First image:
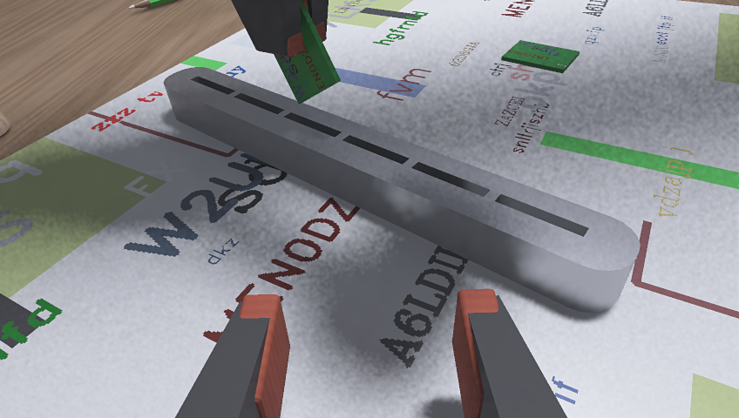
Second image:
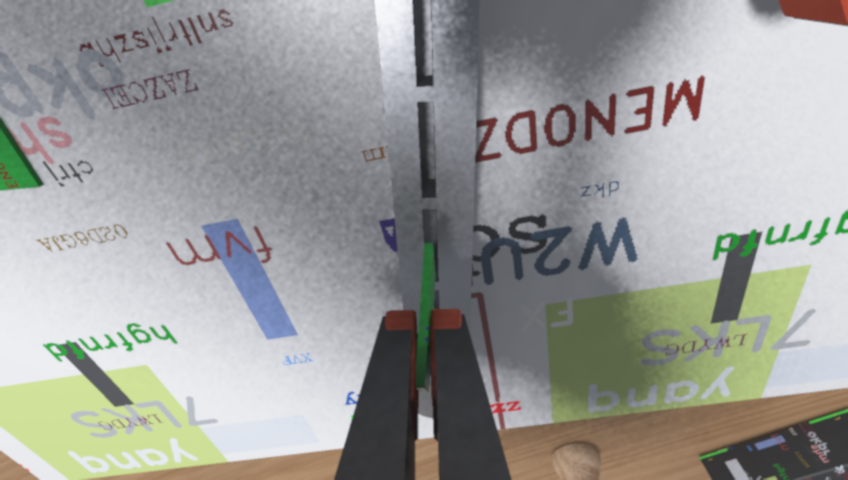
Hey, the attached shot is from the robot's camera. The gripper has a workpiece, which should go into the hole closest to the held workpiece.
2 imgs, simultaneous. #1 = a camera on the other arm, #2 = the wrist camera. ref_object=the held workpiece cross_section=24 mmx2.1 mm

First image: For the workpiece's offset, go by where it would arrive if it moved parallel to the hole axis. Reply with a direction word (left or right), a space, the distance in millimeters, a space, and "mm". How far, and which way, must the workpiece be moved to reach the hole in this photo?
left 4 mm

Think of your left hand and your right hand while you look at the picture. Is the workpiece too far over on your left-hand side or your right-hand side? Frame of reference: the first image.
It's too far over on the right-hand side.

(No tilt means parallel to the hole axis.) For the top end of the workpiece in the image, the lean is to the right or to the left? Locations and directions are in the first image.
left

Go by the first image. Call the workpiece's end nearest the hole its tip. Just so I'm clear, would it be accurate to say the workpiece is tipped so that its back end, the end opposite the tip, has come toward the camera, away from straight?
No

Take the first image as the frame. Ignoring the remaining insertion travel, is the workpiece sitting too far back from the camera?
No.

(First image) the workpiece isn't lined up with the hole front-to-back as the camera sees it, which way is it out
forward, toward the camera
